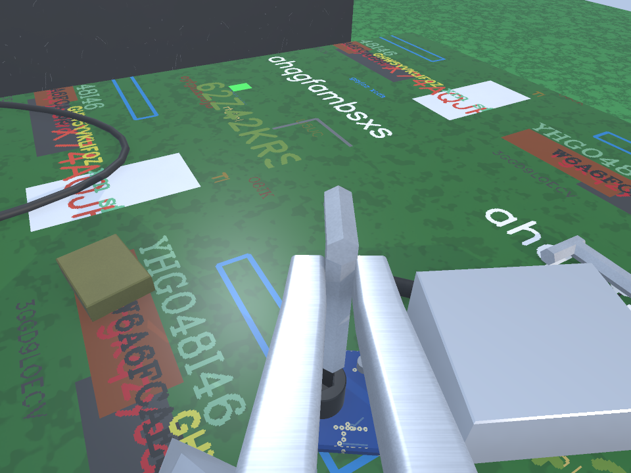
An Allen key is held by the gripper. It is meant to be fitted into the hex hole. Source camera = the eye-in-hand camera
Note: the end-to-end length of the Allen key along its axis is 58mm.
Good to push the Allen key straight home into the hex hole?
Not yet. Twist the Allen key 4° clockwise, as seen from its top. Shift the Allen key 3.2 mm left. Then guide it straight in.
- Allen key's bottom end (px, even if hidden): (332, 362)
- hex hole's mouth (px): (321, 378)
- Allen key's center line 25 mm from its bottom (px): (335, 313)
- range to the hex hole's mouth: 16.5 cm
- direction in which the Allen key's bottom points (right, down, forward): [-0.02, 0.77, 0.64]
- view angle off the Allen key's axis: 34°
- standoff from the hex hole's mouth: 10.5 mm
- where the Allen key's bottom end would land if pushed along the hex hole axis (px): (330, 379)
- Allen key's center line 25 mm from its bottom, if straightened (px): (335, 313)
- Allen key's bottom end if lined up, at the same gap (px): (322, 360)
